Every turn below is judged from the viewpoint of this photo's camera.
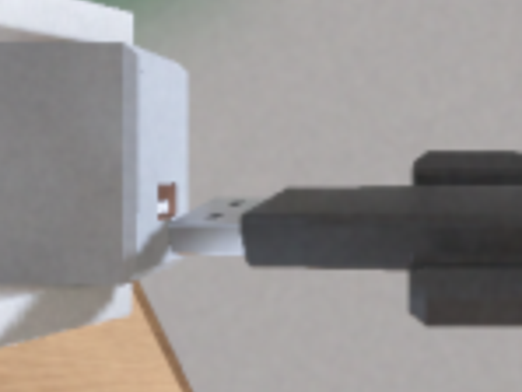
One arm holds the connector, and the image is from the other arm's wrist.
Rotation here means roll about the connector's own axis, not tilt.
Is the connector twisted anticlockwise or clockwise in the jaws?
Clockwise
